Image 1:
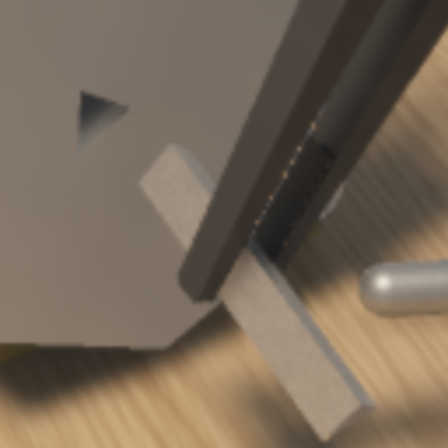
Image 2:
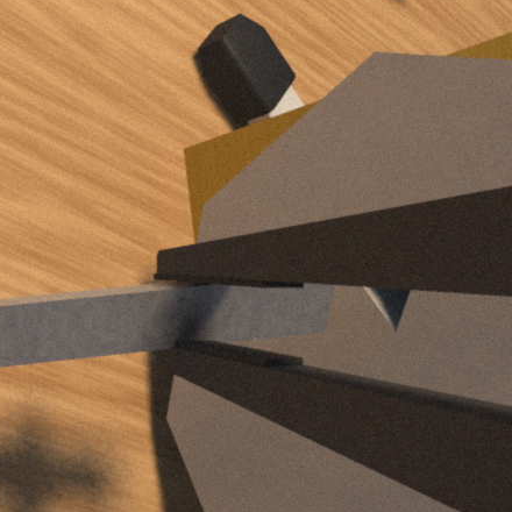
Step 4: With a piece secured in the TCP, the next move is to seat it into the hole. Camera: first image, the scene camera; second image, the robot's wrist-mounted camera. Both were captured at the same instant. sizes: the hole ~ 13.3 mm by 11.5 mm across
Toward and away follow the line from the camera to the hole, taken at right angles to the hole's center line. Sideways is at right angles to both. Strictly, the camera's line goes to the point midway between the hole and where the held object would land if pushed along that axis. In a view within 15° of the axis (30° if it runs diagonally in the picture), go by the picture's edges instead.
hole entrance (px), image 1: (96, 119)
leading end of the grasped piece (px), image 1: (167, 159)
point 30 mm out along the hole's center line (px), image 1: (214, 192)
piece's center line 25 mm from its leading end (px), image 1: (253, 278)
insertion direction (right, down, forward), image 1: [-0.58, -0.43, 0.69]
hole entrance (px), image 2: (388, 285)
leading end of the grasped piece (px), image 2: (321, 290)
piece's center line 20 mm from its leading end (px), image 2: (193, 304)
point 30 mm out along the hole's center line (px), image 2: (266, 288)
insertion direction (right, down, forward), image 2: [0.82, 0.01, 0.58]
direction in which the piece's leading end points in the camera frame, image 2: [0.99, -0.09, 0.13]
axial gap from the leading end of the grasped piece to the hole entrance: 17.8 mm
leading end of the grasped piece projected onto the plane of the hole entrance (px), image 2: (390, 288)
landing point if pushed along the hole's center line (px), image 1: (99, 117)

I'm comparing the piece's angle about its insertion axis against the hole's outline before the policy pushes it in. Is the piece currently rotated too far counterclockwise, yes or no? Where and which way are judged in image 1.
No.

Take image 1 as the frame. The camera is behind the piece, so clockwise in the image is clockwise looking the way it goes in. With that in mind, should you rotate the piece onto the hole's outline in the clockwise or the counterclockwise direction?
Rotate it in the counterclockwise direction.

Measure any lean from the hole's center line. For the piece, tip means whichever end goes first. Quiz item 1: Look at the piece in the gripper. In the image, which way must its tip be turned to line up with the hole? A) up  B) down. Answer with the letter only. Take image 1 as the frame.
B

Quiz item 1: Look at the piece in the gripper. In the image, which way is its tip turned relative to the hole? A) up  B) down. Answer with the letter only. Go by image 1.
A

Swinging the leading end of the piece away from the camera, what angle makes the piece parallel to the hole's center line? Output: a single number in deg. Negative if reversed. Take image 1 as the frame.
20

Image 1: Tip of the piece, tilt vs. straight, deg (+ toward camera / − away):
20°
